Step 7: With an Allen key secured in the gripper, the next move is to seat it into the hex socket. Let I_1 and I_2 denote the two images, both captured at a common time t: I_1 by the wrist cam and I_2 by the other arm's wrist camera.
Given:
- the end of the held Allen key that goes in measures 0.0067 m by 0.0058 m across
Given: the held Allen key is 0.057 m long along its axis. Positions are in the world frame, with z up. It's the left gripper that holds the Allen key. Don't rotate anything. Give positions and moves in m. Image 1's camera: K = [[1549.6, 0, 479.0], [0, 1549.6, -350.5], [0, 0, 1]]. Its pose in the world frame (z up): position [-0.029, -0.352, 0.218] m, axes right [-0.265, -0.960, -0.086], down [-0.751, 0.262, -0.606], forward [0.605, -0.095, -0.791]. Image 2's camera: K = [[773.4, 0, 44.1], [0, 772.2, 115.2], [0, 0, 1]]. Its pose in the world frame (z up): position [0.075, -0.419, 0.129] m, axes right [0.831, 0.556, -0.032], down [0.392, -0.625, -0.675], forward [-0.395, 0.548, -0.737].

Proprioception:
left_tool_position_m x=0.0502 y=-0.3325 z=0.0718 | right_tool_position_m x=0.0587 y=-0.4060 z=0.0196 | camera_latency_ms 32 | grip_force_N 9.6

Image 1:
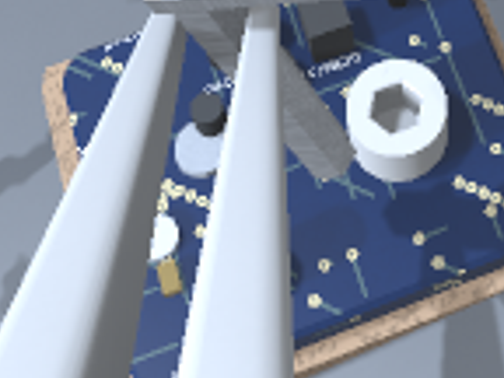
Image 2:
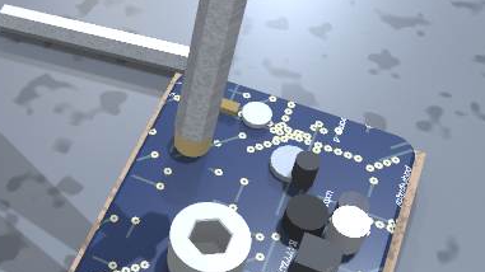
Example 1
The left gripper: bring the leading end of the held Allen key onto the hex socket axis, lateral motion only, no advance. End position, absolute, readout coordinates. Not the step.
x=0.0594 y=-0.3423 z=0.0708
